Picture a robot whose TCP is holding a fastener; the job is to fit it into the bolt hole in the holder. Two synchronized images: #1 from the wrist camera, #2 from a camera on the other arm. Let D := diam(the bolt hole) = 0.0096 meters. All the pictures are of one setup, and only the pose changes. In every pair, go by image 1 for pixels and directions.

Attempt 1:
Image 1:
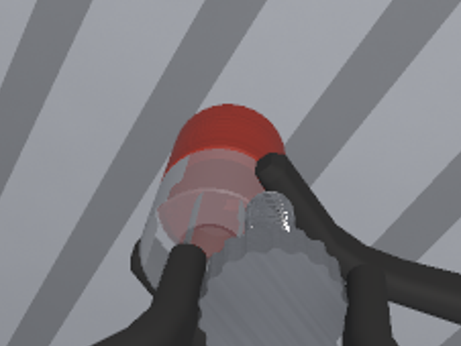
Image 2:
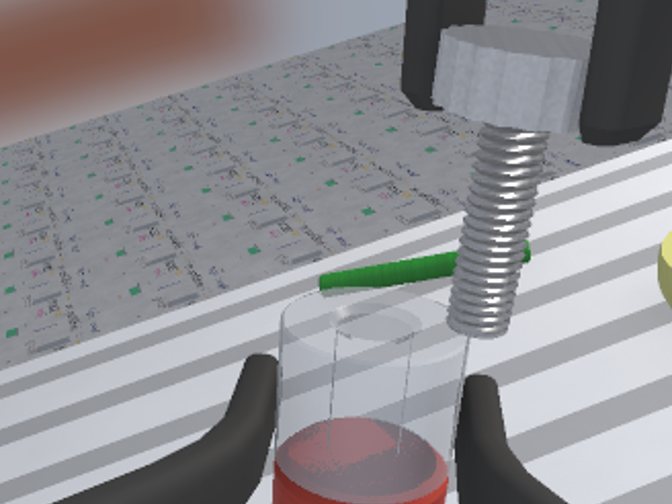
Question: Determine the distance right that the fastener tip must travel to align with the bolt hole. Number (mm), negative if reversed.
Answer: -8.5
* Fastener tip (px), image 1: (269, 213)
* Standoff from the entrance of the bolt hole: 0.3 mm

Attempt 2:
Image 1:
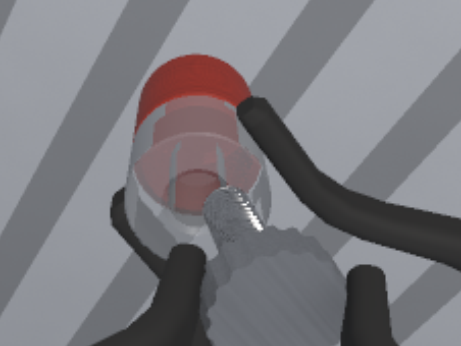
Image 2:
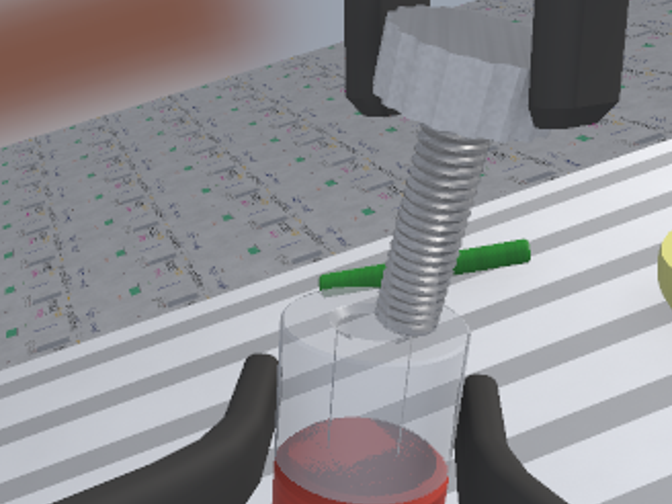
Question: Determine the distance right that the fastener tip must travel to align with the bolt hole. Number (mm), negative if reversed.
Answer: -4.5
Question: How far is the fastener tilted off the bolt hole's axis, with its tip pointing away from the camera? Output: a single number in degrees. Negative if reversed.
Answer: -2
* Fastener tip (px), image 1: (226, 207)
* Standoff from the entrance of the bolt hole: 1.7 mm

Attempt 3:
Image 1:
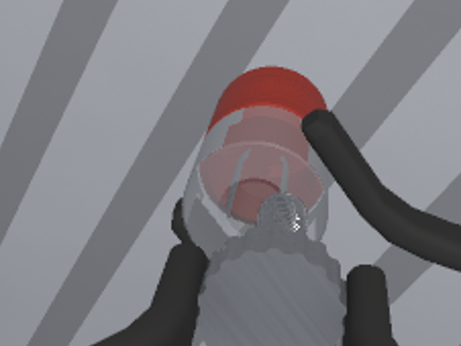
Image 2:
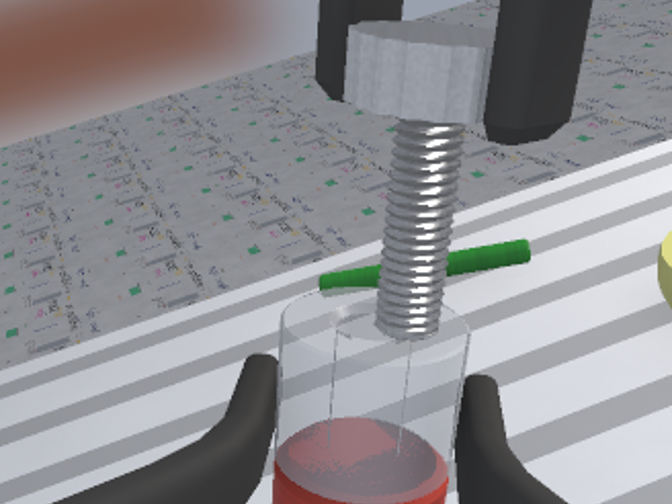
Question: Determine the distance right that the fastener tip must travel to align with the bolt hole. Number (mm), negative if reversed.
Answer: -4.5
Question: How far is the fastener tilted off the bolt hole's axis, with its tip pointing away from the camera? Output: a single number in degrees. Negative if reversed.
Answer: 0
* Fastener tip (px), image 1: (282, 214)
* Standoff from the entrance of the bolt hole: 0.6 mm

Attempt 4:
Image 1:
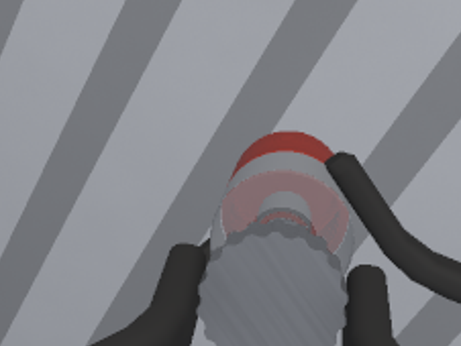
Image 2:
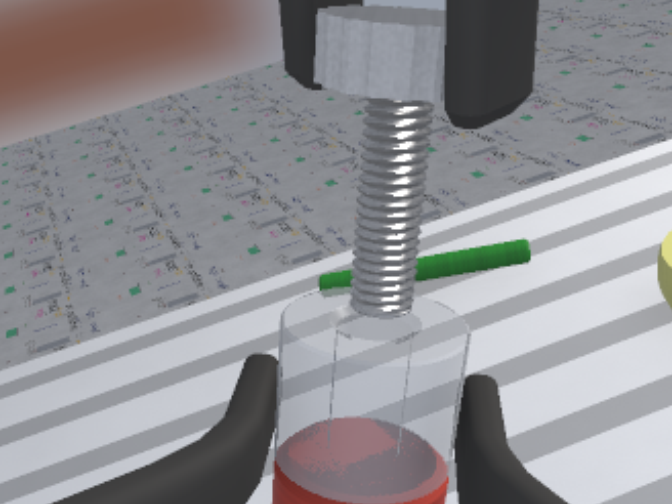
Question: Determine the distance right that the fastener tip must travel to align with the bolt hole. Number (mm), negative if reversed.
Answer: 0.0
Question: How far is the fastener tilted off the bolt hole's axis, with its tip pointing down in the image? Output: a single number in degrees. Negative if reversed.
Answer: 0
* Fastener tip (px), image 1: (281, 240)
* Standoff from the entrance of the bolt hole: 1.8 mm

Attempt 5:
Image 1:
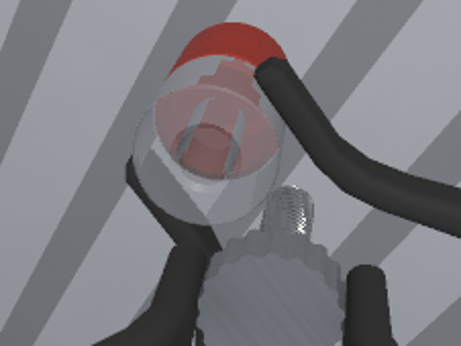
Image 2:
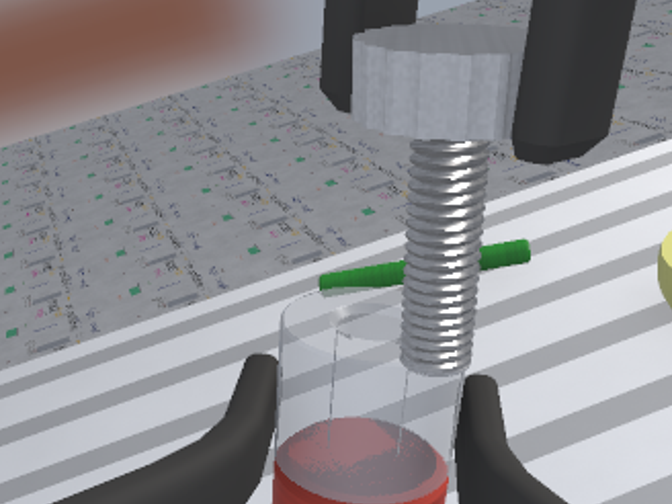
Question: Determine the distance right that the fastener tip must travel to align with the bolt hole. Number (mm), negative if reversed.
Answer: -14.7
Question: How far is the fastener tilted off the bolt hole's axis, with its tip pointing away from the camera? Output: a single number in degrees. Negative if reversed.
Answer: -3
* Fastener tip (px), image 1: (289, 206)
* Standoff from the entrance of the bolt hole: 1.8 mm
